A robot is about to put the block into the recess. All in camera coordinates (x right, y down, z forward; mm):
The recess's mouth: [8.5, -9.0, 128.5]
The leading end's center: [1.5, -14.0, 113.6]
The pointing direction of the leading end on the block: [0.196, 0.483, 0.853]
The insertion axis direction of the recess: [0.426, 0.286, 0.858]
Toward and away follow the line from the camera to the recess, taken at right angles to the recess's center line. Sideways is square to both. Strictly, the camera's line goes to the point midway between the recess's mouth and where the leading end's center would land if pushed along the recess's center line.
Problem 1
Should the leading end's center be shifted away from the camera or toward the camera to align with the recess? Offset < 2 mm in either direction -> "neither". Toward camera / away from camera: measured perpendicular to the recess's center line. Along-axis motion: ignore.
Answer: neither
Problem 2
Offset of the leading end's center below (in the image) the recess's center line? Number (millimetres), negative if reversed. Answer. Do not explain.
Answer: -0.3
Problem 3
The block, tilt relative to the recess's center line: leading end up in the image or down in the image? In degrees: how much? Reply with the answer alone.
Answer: down, 17°
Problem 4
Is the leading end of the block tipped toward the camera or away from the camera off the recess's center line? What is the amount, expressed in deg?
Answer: away, 1°
